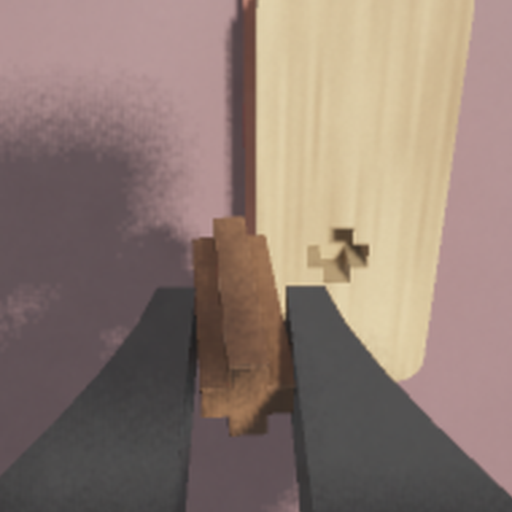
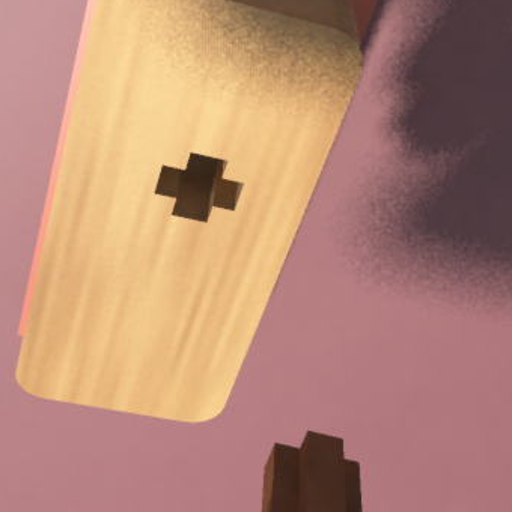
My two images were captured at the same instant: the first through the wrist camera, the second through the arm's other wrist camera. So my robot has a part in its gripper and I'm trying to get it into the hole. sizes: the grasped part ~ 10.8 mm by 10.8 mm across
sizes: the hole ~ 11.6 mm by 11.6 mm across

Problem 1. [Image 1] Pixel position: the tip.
[228, 248]

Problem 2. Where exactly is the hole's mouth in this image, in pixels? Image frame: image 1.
[337, 256]

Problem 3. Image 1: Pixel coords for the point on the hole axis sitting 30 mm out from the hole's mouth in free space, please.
[359, 341]

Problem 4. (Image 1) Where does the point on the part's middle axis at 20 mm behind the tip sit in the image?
[239, 328]

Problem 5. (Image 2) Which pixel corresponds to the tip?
[311, 462]

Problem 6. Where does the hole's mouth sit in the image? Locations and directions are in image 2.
[199, 188]

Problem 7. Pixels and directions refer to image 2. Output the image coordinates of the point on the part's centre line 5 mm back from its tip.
[311, 498]

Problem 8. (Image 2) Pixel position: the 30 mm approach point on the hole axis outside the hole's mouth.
[178, 366]

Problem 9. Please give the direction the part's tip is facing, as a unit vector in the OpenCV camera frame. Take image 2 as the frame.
[0.00, -0.41, 0.91]

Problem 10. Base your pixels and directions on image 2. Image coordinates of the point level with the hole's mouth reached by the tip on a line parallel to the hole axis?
[304, 292]

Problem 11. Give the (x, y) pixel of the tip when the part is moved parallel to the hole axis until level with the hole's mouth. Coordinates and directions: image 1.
[230, 180]

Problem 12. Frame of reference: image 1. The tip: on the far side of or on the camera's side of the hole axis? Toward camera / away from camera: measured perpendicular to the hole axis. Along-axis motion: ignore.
camera's side

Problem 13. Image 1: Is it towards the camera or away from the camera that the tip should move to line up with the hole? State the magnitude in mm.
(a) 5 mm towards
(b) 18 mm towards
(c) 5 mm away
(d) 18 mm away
d

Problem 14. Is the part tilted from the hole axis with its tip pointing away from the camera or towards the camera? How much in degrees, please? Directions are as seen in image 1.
6° towards

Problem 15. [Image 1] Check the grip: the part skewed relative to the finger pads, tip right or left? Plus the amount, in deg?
4° left

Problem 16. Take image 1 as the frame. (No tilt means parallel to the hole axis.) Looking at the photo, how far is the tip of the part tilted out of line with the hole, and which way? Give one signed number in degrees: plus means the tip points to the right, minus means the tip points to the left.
-4°

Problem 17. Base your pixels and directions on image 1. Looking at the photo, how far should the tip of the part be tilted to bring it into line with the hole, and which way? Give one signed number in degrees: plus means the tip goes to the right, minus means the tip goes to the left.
4°

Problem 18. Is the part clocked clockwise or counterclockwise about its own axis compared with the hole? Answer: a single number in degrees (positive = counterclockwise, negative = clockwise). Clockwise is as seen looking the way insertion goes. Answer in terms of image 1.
0

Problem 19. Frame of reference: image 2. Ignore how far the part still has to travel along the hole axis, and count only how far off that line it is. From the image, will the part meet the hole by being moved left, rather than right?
Yes

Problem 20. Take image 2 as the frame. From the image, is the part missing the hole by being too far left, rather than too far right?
No

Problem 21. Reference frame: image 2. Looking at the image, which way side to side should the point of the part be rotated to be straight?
Left

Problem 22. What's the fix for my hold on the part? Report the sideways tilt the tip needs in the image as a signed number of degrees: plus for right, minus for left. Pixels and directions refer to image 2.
-3°
